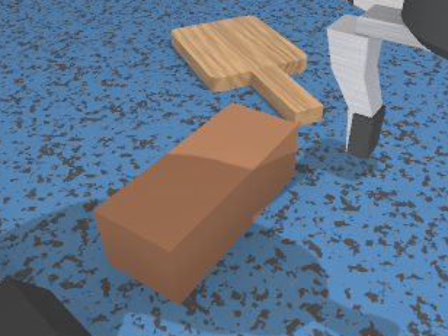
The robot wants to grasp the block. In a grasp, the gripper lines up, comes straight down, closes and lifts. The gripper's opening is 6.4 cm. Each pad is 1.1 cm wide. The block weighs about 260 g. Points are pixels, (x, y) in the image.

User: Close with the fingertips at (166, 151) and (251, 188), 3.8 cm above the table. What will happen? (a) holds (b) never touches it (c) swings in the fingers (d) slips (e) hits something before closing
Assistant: a
